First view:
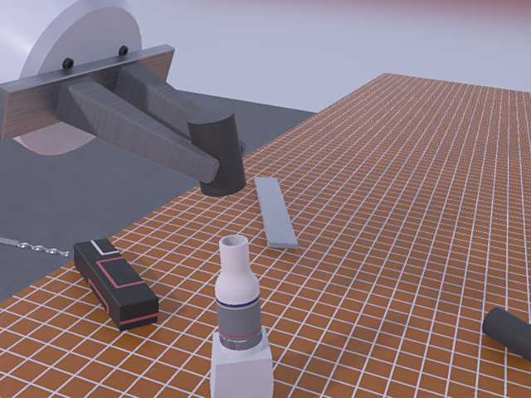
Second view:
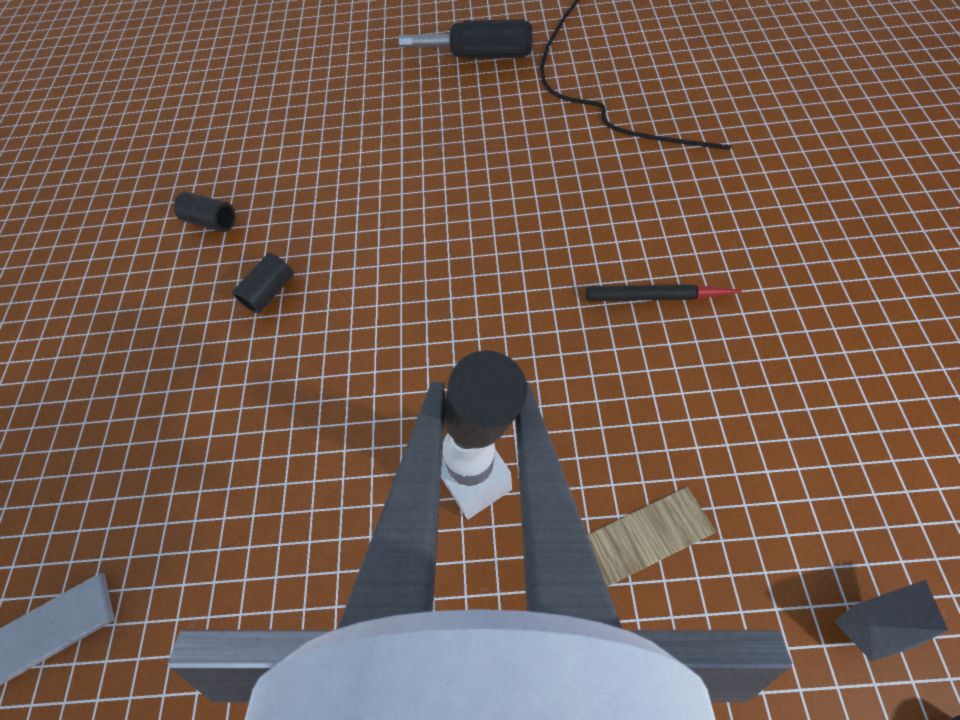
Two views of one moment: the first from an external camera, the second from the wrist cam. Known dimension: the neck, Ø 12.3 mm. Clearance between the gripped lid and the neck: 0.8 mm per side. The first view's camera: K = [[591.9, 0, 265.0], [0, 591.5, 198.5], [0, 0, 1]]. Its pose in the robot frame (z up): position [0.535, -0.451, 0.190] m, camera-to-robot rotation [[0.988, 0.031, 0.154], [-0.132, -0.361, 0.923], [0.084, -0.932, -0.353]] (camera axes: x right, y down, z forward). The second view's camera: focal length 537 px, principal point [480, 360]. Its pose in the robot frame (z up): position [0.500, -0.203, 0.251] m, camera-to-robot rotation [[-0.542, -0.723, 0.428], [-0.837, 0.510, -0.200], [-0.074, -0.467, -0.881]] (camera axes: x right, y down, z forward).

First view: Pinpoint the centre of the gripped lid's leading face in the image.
[223, 187]
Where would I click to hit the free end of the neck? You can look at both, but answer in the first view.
[233, 240]
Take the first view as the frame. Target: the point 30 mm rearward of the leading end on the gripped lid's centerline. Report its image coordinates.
[210, 116]
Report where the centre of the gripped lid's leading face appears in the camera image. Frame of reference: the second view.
[475, 416]
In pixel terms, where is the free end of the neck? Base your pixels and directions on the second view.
[467, 434]
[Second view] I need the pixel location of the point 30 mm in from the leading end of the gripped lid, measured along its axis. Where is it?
[487, 388]
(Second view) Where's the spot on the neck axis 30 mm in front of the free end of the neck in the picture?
[465, 408]
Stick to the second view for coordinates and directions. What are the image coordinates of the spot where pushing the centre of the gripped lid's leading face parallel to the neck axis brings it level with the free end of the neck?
[476, 436]
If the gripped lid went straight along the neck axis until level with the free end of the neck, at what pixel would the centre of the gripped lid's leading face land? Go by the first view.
[228, 243]
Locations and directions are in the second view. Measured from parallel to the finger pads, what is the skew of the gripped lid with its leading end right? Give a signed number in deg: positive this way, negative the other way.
-6
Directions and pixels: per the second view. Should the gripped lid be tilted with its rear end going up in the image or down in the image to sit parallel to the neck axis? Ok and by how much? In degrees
up, 3°
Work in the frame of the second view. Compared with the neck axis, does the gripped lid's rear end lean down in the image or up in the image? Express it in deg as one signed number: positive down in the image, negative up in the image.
+3
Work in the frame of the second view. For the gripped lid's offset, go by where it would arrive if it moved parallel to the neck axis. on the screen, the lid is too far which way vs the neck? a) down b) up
a
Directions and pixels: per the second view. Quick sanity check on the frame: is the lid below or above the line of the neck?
Below
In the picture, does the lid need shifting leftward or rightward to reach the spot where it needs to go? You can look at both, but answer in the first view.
It needs shifting rightward.
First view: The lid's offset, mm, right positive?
-2.2 mm
